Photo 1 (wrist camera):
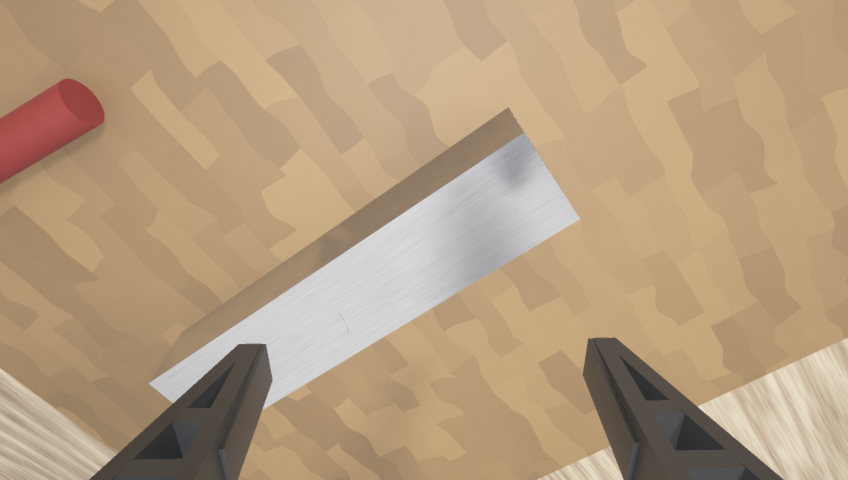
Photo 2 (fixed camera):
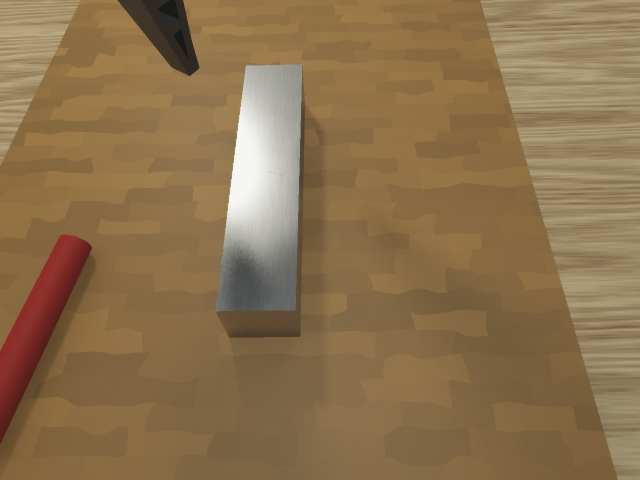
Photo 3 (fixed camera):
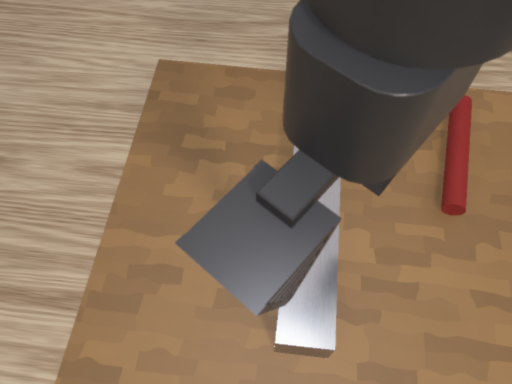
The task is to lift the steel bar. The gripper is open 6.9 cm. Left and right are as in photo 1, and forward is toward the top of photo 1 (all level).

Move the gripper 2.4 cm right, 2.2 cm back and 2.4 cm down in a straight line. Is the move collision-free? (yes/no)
yes
